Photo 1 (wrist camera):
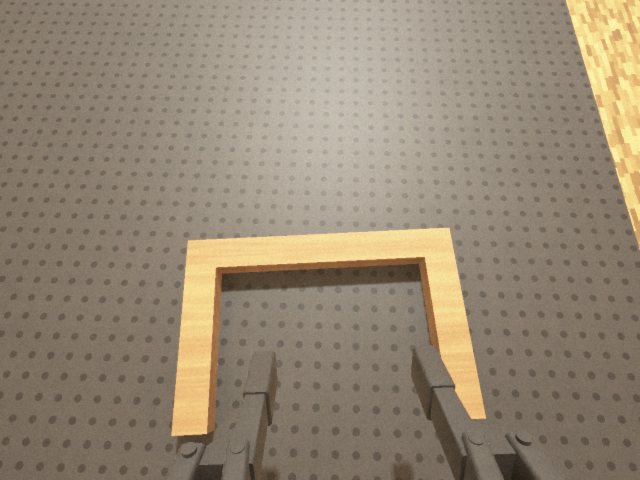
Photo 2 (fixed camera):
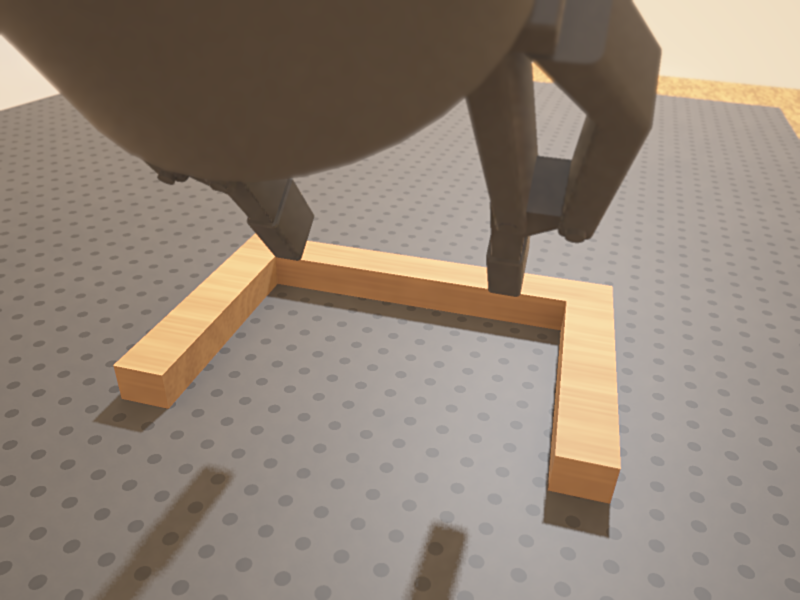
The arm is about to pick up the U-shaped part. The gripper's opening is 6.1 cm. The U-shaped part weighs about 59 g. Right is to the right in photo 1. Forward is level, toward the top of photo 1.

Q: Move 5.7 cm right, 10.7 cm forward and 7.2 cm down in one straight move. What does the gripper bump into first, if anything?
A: The U-shaped part
